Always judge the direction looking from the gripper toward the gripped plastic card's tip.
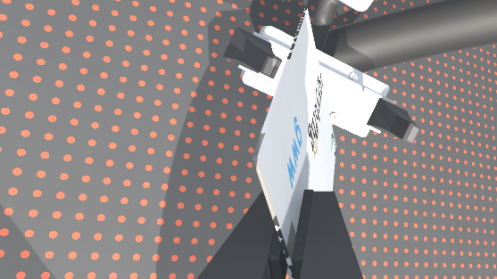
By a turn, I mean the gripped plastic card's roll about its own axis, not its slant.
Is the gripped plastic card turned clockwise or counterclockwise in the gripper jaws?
counterclockwise
